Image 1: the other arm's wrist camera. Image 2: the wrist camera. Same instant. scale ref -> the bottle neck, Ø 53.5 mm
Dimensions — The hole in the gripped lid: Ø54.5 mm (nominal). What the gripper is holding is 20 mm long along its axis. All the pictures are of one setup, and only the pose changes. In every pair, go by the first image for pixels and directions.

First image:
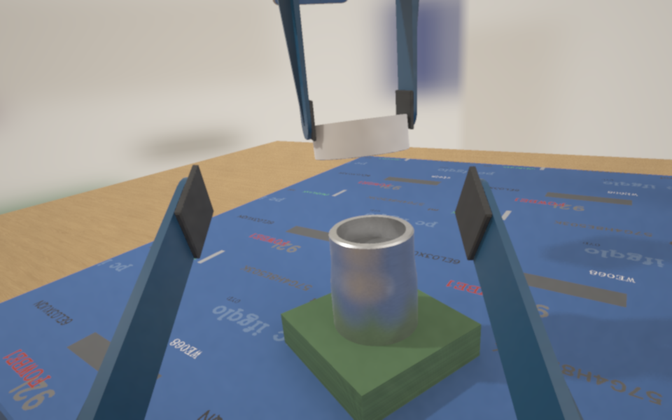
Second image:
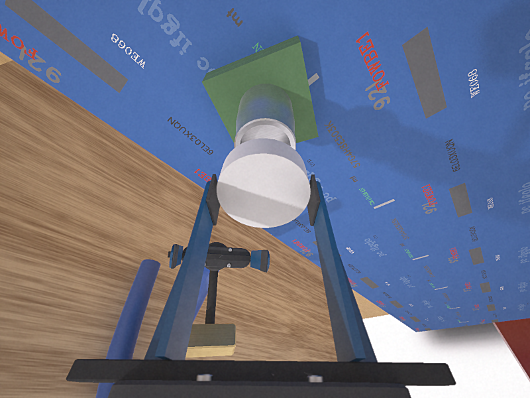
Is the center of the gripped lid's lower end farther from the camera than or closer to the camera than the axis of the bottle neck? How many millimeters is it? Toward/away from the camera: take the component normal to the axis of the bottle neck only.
7.8 mm farther
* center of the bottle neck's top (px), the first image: (370, 229)
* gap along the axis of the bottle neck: 47.0 mm

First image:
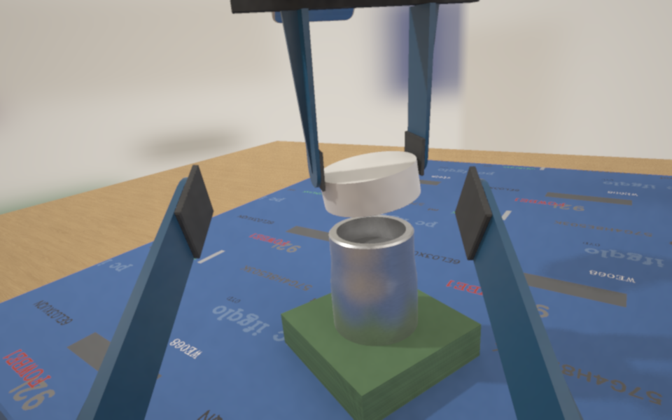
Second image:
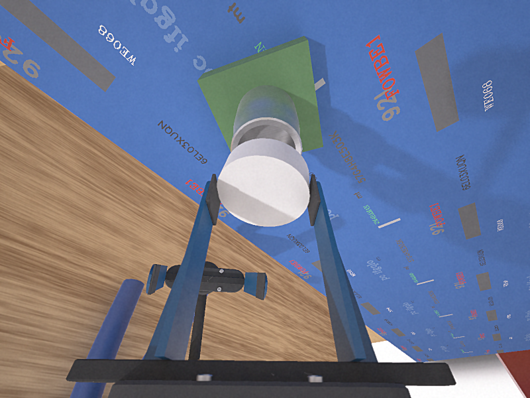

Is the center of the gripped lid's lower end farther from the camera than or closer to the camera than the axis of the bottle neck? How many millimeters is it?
4.6 mm closer
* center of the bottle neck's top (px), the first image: (370, 229)
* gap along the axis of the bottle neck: 22.5 mm

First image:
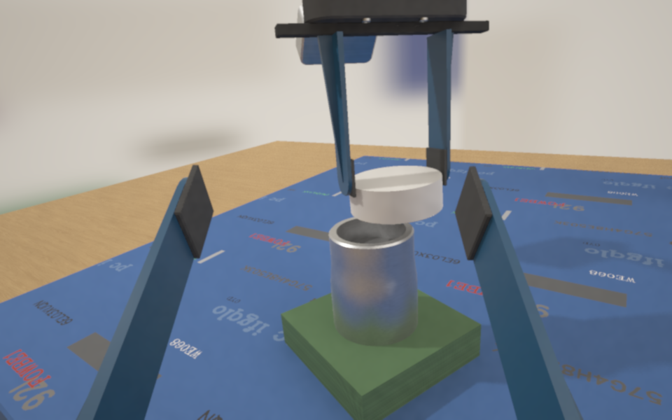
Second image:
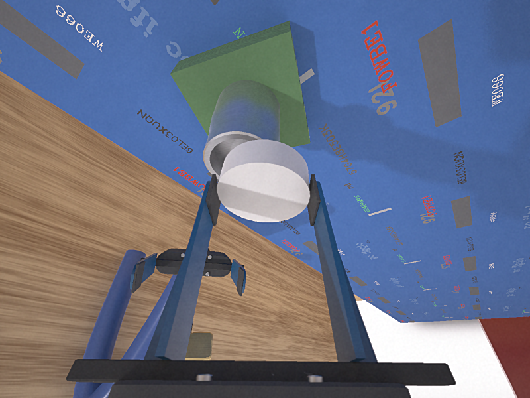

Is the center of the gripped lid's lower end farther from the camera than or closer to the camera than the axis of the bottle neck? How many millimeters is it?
8.1 mm farther
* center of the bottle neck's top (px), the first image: (370, 229)
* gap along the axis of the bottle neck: 10.9 mm
